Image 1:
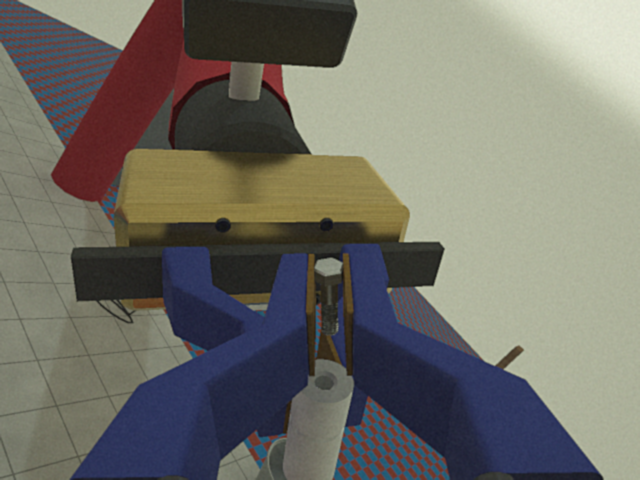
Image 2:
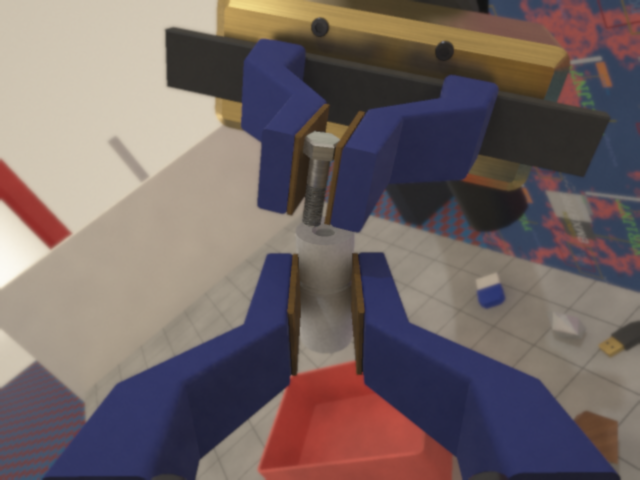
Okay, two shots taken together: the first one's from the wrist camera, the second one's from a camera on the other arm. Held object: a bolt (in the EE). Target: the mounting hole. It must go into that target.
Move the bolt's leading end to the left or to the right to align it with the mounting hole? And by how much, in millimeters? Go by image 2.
right, 3 mm
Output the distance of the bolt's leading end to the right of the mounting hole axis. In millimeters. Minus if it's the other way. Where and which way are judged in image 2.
-3
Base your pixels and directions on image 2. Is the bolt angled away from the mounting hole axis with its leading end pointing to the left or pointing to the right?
left
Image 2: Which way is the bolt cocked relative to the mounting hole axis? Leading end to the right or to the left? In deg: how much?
left, 8.4 degrees
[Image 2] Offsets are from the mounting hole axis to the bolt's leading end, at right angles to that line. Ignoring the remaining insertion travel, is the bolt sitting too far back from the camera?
No.
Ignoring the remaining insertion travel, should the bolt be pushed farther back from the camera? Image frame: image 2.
Yes.
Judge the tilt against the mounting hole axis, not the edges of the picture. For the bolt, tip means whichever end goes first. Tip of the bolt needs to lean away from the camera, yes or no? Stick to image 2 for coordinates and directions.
No
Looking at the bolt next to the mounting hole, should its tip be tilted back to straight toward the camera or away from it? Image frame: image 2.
Its tip should be tilted back toward the camera.
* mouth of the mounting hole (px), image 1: [324, 380]
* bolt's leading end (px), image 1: [329, 330]
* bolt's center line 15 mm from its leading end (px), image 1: [328, 276]
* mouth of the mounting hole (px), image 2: [325, 229]
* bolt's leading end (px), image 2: [311, 222]
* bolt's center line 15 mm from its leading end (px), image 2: [321, 152]
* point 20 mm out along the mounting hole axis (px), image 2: [323, 142]
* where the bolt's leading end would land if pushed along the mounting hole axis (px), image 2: [312, 251]
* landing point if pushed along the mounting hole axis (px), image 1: [326, 351]
